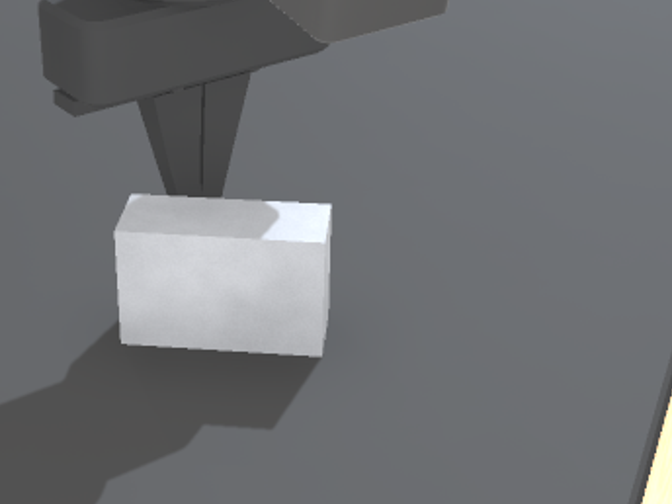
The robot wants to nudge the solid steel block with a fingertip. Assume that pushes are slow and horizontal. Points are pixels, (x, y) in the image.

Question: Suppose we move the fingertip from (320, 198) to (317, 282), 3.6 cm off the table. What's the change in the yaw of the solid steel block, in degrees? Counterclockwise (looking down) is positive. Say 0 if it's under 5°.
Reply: -46
